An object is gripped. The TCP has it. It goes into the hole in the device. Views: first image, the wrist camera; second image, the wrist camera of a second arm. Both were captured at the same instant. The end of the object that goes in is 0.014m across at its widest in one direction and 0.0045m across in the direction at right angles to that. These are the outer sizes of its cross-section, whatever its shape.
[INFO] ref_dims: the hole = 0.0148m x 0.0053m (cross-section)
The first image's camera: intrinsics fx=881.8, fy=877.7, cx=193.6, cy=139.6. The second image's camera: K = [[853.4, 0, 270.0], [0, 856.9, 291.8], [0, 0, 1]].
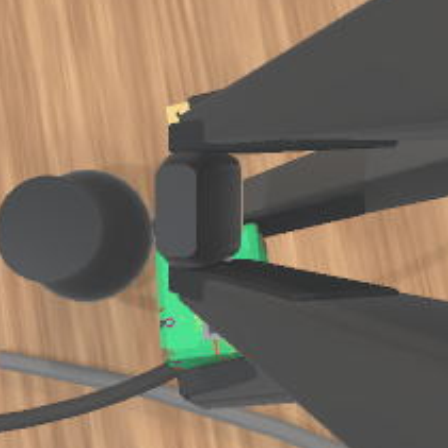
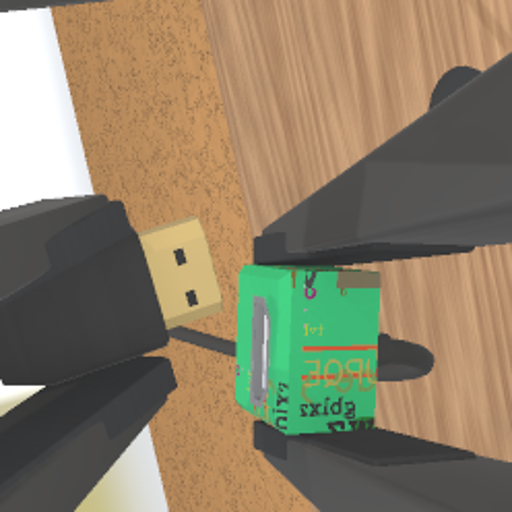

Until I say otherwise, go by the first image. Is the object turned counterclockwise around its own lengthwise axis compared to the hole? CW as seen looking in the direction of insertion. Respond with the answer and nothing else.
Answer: no

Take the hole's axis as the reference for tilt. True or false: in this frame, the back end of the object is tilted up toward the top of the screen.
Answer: False

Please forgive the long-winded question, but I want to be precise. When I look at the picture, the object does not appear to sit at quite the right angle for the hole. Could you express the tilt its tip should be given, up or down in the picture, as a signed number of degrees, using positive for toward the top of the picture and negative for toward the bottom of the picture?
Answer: -19°

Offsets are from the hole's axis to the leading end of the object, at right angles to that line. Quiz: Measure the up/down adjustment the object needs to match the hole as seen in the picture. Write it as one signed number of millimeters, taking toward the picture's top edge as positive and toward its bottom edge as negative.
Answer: -14 mm

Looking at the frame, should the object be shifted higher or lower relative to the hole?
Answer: Lower

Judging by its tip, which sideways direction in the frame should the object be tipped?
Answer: Left

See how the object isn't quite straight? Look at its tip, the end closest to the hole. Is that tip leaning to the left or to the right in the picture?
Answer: Right
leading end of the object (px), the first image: (231, 203)
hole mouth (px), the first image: (219, 292)
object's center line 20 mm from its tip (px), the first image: (199, 207)
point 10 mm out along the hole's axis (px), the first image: (208, 280)
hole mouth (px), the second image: (260, 352)
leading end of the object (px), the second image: (211, 264)
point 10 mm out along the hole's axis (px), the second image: (197, 353)
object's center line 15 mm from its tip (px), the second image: (108, 297)
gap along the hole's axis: 10 mm
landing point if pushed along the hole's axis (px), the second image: (276, 265)
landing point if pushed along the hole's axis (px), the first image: (241, 220)

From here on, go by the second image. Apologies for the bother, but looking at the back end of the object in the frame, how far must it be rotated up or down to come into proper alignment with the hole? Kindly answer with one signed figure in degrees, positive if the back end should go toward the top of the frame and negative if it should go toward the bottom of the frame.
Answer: +18°
